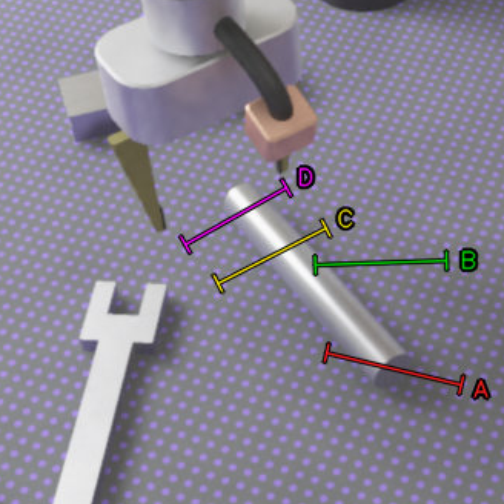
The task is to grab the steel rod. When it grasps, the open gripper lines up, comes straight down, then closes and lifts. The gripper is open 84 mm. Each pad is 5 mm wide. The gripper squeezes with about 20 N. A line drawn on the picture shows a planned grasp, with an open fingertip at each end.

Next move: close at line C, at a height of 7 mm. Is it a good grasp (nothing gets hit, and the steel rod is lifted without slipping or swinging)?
No
